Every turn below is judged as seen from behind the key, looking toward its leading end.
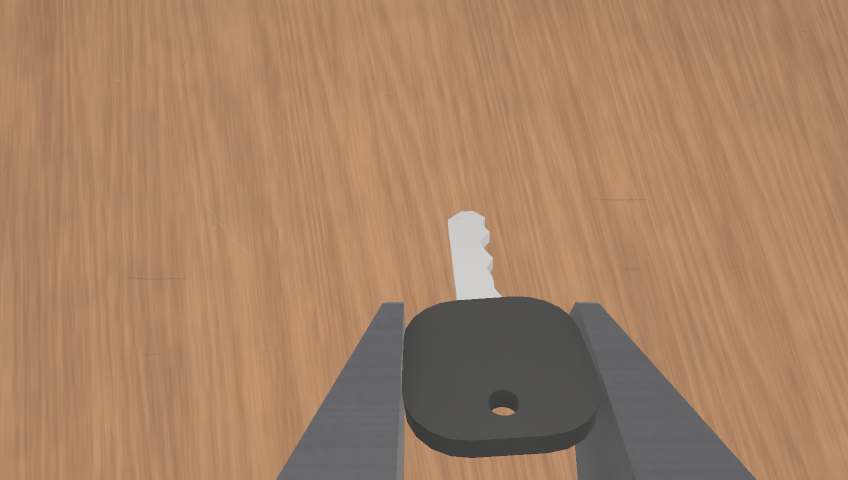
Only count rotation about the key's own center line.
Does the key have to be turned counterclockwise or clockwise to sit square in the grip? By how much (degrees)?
4.2 degrees clockwise
